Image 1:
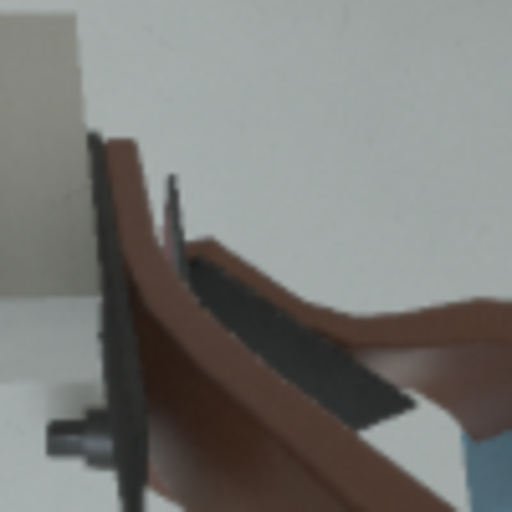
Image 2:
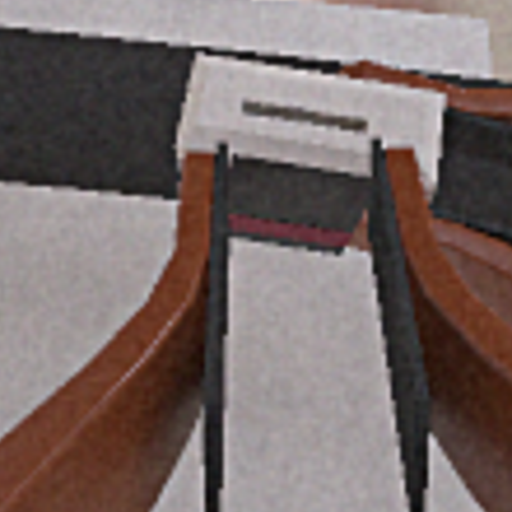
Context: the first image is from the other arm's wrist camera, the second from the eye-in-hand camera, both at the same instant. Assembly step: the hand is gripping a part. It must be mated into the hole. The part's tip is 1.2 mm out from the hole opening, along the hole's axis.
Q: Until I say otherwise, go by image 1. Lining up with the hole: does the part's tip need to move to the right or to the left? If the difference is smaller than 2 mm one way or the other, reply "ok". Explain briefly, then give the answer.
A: Tip at (179,229), hole at (24,229)
Gap along the axis ≈ 1.2 mm
Pushed straight in, it lands at (180,222)
Its miss has a component of 154.2 px to the right
Scale that way ≈ 9.32 px/mm
Offset = 154.2 / 9.32 = 16.5 mm
So: left

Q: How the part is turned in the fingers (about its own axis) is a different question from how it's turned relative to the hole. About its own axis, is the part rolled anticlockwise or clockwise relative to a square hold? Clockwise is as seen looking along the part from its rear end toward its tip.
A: clockwise

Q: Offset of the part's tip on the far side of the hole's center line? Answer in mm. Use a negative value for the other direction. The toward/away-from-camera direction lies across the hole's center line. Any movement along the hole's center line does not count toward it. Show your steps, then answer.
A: Image 1: tip at (179,229), hole at (24,229)
Image 2: tip at (278,241), hole at (303,116)
Let g be the gap along the axis, d the offset away from image 1's camera, and s the offset to the right in image 1
s ≈ 16.6 mm
In image 1 it looks -0.5 mm out along the axis: 0.58 g - 0.81 d + 0.08 s = -0.5
In image 2 it looks -2.2 mm across the axis (right is positive): -1.0 d + 0.06 s = -2.2
Solving: g = 1.3 mm, d = 3.2 mm
So: 3.2

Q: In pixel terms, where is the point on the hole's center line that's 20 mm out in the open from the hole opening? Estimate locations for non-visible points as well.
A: (22,335)

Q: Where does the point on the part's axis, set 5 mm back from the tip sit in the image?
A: (175,260)

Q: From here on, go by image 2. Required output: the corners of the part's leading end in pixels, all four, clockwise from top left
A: (215,228), (341,248), (340,255), (214,235)

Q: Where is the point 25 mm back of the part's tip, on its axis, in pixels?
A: (302,180)

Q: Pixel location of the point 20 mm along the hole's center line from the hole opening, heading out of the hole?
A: (307,56)

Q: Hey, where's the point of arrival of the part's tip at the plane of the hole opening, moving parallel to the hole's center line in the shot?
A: (278,244)

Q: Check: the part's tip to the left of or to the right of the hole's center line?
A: left

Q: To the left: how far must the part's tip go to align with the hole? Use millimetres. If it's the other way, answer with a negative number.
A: -2.6

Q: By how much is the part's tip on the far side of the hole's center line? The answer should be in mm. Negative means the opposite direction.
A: -16.6

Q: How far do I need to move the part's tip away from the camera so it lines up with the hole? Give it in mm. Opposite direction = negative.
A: 16.6
